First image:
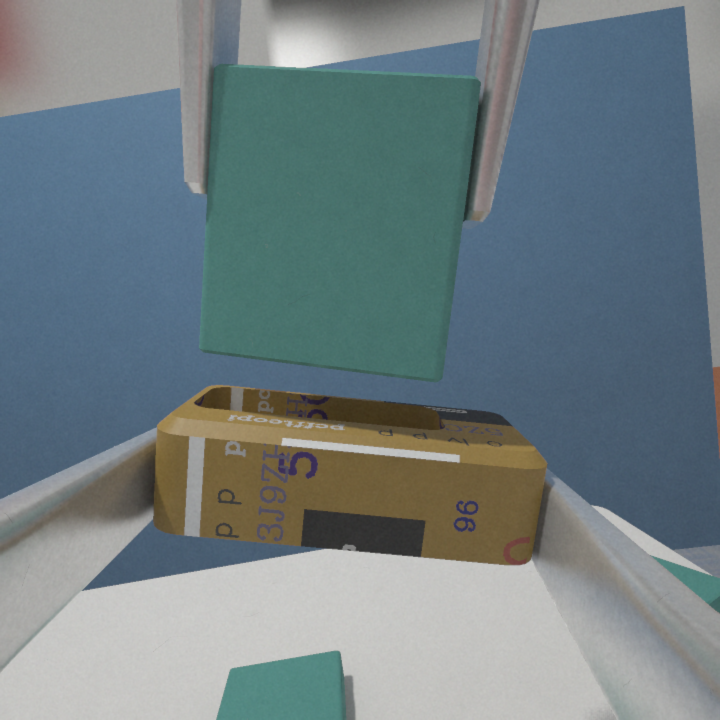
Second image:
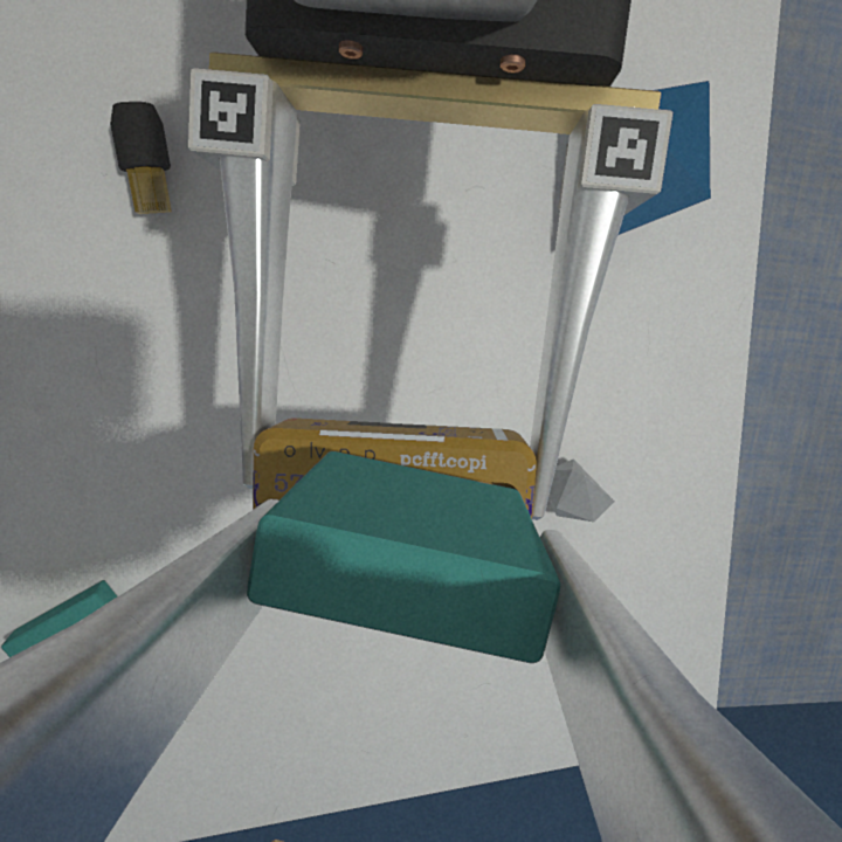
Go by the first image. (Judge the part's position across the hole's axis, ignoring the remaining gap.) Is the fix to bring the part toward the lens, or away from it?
Away from the lens, 7 mm.
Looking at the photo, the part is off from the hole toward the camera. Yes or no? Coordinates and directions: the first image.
Yes
